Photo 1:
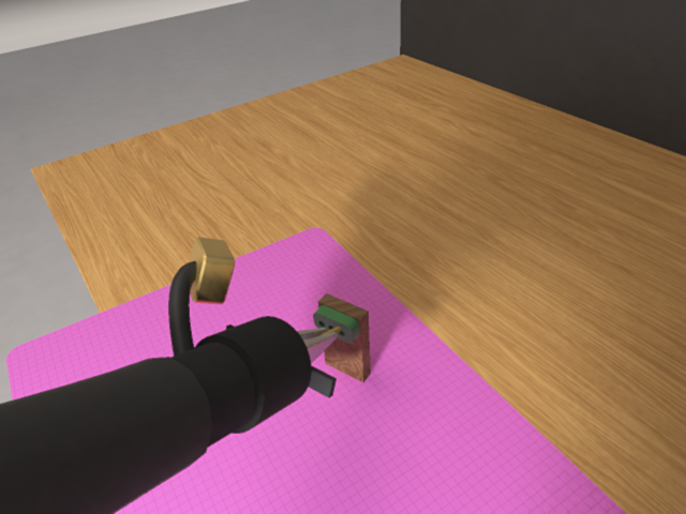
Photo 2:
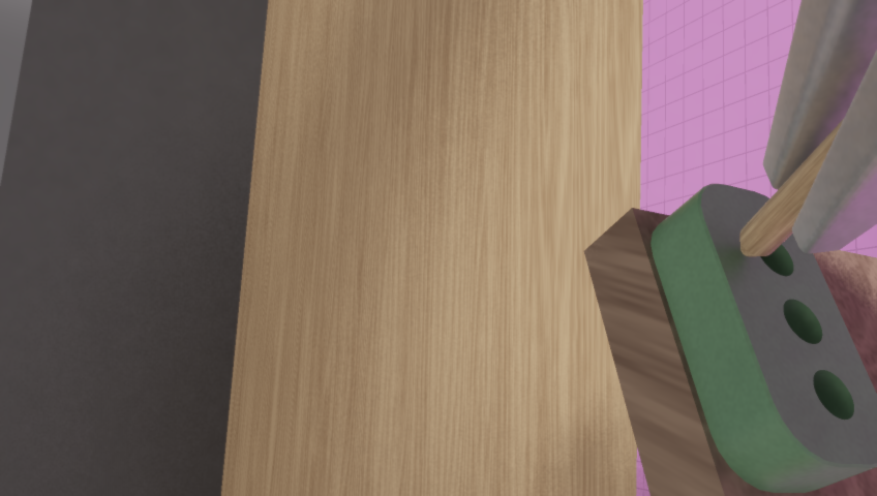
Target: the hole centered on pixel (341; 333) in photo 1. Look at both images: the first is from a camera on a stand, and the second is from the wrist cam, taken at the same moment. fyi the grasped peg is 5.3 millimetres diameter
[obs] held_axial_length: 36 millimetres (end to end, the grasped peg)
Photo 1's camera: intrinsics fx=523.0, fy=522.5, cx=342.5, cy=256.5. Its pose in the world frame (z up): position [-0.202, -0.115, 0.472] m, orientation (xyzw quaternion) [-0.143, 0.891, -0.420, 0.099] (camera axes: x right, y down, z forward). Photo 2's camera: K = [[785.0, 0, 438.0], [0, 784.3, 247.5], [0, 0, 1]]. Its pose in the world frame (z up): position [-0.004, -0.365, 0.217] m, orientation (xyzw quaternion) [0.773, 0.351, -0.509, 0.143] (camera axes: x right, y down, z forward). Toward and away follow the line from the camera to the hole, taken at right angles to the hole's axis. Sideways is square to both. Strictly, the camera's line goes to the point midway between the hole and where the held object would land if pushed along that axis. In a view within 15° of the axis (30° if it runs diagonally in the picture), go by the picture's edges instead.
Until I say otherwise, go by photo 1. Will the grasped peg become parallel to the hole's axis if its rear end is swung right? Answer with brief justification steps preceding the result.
Tip at (340, 328)
10 mm back along its center line: (333, 331)
If it were straight, that would be at (334, 335)
The difference has a component of 2.9 px left
At about 1.13 px/mm, that's 2.9 / 1.13 = 2.6 mm
Its rear end leans asin(2.6 / 10) = 15° that way, so its tip points right
Answer: yes
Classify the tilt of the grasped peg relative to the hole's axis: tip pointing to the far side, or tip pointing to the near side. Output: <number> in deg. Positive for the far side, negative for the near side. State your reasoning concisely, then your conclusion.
Tip at (340, 328)
10 mm back along its center line: (333, 331)
If it were straight, that would be at (334, 335)
The difference has a component of 1.6 px to the near side
At about 0.6 px/mm, that's 1.6 / 0.6 = 2.7 mm
Its rear end leans asin(2.7 / 10) = 16° that way, so its tip points to the far side
Answer: +16
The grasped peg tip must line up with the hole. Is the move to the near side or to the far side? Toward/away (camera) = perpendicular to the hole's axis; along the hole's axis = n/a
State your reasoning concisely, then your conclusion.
Photo 1: tip at (340, 328), hole at (341, 333)
Photo 2: tip at (747, 250), hole at (775, 255)
Let g be the gap along the axis, d the offset away from photo 1's camera, and s the offset to the right in photo 1
s ≈ -3.6 mm
In photo 1 it looks -2.5 mm out along the axis: 0.84 g + 0.54 d = -2.5
In photo 2 it looks -2.8 mm across the axis (down is positive): 0.86 d - 0.52 s = -2.8
Solving: g = 0.5 mm, d = -5.4 mm
Answer: far side
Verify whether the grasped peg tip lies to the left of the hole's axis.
yes
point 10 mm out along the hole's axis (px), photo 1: (335, 340)
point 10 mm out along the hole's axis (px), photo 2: (828, 218)
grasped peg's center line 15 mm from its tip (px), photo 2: (800, 196)
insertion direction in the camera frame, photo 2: [-0.44, 0.52, 0.73]
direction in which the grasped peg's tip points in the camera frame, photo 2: [-0.11, 0.46, 0.88]
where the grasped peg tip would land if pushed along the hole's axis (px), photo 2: (745, 252)
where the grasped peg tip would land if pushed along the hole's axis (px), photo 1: (340, 327)
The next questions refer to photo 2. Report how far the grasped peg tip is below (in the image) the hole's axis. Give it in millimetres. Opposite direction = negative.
-2.9
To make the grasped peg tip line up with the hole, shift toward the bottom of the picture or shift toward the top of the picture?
down
